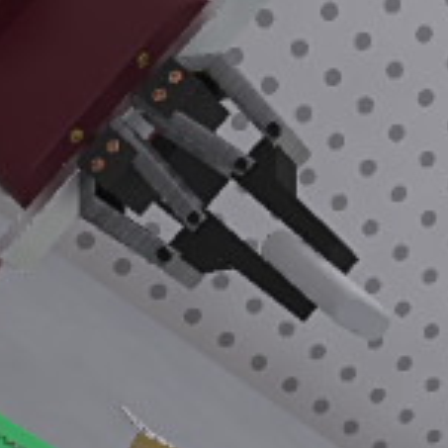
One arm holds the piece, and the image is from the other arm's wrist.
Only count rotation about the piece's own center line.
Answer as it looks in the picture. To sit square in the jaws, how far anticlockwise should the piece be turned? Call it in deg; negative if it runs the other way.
-6

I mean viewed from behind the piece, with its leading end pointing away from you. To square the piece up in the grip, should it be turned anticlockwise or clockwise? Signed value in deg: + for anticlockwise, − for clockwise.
6
